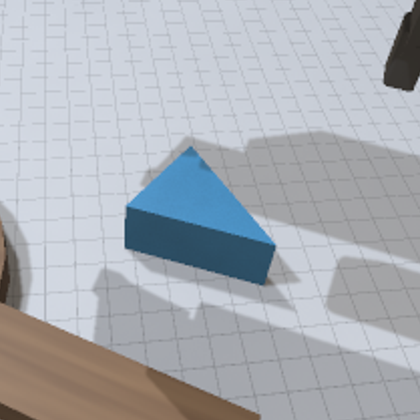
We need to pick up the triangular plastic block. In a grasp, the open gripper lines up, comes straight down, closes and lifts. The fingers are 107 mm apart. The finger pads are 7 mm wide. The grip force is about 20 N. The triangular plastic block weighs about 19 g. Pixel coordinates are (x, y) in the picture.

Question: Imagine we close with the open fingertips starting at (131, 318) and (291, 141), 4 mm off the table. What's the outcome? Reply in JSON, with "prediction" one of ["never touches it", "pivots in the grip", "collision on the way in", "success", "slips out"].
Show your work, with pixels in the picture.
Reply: Way in: clear.
The fingers overlap it by 20 mm from their tips.
Width at the pads: 22 mm
Once gripped, the pads press on it about 20° from head-on.
Weight: about 19 g
Center of mass: (193, 218), 5 mm horizontally from the middle of where it's gripped
The pads can hold that.
Answer: {"prediction": "success"}
